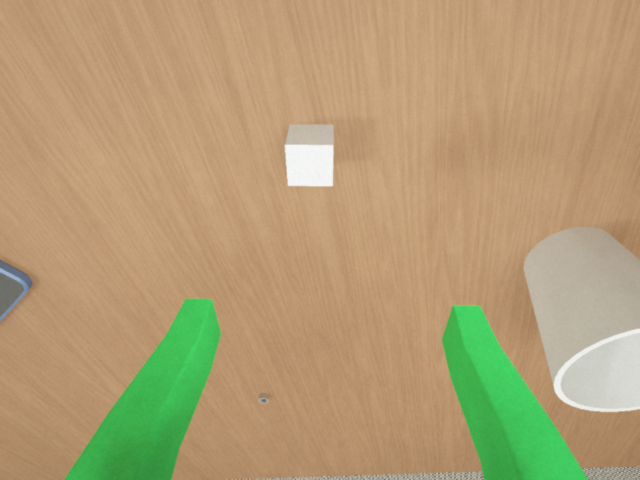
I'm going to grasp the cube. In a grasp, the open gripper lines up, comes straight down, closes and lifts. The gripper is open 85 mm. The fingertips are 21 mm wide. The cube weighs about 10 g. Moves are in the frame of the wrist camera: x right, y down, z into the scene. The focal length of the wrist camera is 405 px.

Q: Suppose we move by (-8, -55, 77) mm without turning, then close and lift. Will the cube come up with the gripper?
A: No

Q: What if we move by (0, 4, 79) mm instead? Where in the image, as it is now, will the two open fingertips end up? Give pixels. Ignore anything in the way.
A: (252, 298) and (402, 302)

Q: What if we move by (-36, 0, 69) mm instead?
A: (183, 293) and (339, 297)
